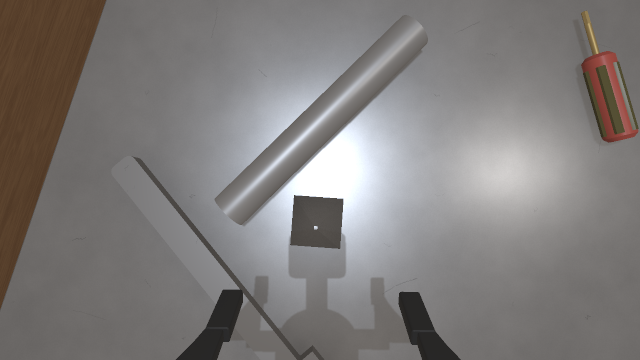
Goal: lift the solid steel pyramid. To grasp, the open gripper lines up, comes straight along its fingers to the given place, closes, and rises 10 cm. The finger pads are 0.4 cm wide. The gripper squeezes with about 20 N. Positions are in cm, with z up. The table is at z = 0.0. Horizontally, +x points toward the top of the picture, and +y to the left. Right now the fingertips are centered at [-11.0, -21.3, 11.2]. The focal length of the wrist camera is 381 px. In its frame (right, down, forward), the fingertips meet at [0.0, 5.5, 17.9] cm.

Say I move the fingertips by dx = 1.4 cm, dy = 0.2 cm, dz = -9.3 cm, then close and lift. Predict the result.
It slips out as the fingers close.
